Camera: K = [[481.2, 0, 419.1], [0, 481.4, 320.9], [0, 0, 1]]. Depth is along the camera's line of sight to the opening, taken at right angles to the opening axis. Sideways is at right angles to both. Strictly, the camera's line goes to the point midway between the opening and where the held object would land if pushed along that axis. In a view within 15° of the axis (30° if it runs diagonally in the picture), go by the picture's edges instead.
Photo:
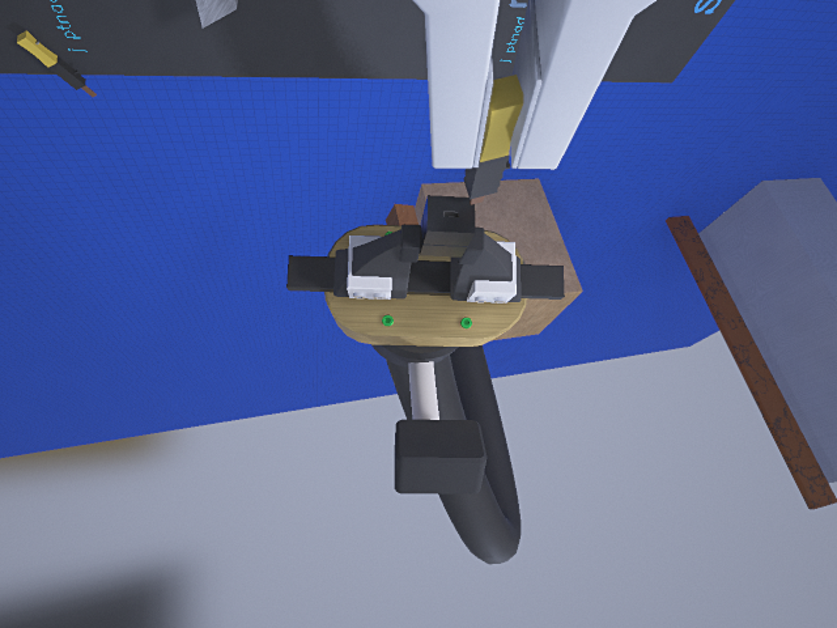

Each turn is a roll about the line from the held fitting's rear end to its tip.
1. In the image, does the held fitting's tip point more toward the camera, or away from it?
Away
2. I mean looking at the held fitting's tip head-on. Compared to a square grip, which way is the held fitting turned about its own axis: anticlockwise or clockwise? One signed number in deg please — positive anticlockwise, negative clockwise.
-16
